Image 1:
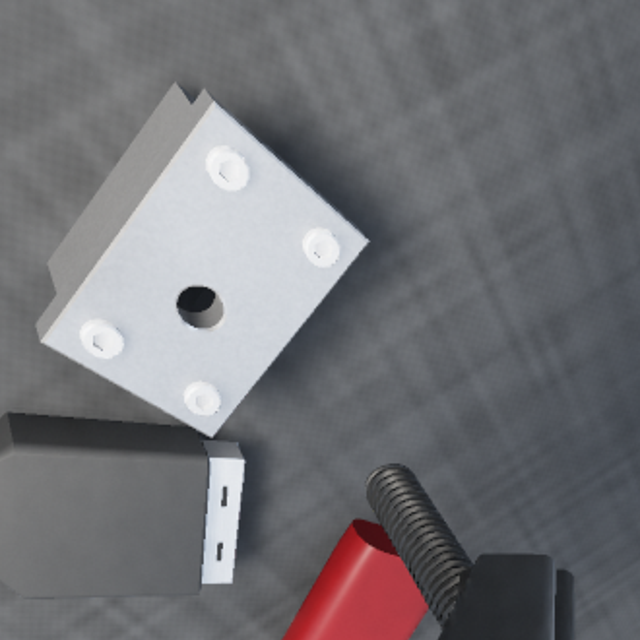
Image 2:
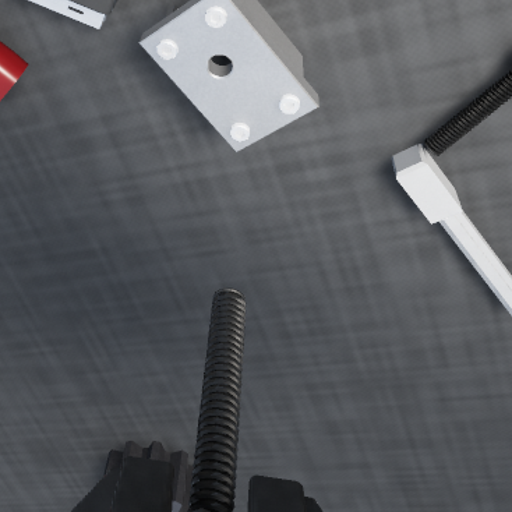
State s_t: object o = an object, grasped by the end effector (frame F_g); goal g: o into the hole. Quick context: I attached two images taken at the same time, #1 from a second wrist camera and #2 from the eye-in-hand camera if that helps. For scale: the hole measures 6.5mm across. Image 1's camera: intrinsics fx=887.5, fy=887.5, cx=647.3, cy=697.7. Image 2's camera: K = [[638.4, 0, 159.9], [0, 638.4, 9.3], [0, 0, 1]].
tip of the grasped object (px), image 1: (389, 485)
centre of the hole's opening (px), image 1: (201, 308)
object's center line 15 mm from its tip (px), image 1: (440, 568)
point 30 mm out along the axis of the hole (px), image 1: (251, 407)
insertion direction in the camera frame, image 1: [-0.49, -0.68, 0.54]
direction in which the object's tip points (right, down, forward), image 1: [-0.49, -0.68, 0.54]
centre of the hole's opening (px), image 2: (219, 66)
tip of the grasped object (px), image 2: (229, 299)
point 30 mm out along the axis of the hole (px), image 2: (208, 135)
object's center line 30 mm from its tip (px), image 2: (212, 488)
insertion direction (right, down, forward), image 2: [0.17, -0.42, 0.89]
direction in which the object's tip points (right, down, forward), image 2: [0.17, -0.42, 0.89]
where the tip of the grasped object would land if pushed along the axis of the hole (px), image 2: (247, 96)
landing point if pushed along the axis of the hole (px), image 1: (243, 248)

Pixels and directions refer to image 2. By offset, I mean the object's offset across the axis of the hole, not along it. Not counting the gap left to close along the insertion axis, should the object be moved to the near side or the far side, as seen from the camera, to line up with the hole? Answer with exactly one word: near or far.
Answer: near

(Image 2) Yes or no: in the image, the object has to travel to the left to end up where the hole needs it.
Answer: Yes

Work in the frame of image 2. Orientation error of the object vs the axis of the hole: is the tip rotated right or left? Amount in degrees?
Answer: 0°
